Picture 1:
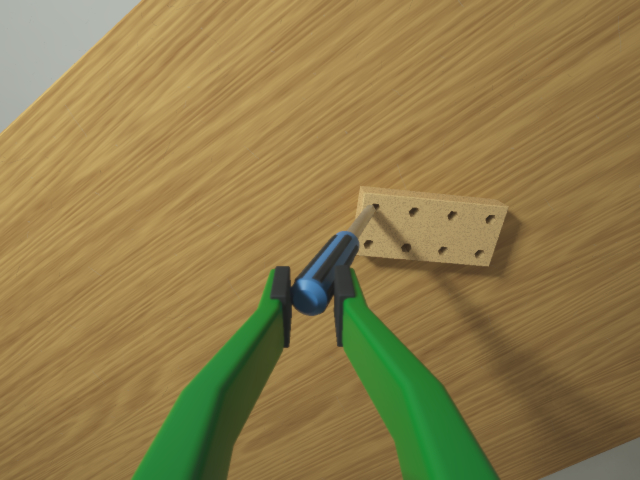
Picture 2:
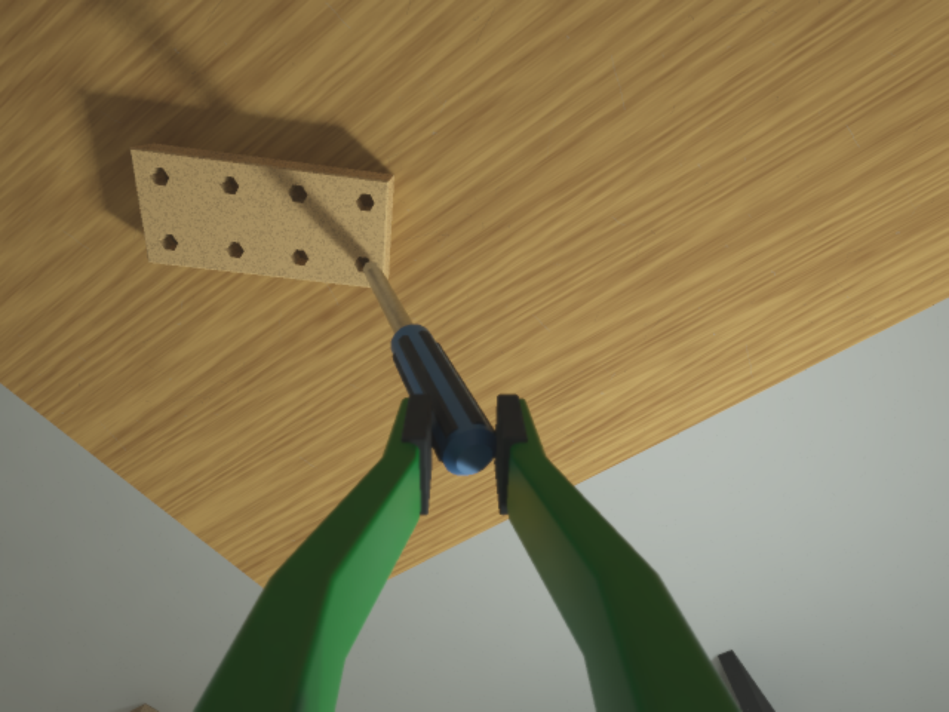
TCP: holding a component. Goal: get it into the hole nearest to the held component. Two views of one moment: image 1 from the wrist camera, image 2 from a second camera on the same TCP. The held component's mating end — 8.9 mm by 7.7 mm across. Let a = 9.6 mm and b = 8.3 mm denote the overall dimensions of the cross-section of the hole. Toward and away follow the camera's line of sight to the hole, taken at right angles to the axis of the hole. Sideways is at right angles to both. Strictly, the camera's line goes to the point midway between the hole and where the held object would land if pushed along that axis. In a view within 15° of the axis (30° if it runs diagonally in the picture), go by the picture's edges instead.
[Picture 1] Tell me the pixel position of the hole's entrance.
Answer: [375, 208]
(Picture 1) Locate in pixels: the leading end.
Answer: [370, 209]
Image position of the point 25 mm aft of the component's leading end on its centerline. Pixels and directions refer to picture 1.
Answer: [364, 217]
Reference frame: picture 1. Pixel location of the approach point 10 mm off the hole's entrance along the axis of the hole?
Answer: [377, 212]
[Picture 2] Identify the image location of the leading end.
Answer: [371, 268]
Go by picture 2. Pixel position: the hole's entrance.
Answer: [363, 264]
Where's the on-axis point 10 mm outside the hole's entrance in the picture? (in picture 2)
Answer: [359, 270]
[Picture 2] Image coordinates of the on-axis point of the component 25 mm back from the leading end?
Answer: [380, 286]
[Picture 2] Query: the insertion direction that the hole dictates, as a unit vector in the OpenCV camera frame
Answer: [-0.02, -0.46, 0.89]
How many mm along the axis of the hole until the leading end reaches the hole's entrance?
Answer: 4 mm
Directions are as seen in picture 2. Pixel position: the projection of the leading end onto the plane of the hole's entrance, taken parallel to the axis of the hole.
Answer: [372, 266]
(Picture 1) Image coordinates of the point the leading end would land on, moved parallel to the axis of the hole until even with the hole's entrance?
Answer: [369, 207]
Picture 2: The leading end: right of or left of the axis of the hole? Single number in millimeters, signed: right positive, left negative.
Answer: +4
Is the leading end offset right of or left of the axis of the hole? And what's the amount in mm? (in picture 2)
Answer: 4 mm right
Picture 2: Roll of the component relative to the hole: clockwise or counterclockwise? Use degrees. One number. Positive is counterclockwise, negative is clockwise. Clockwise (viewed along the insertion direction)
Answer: +6
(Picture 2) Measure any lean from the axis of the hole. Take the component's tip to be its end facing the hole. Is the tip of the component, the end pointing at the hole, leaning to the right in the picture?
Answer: No
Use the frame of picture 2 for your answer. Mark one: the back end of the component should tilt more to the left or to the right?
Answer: left
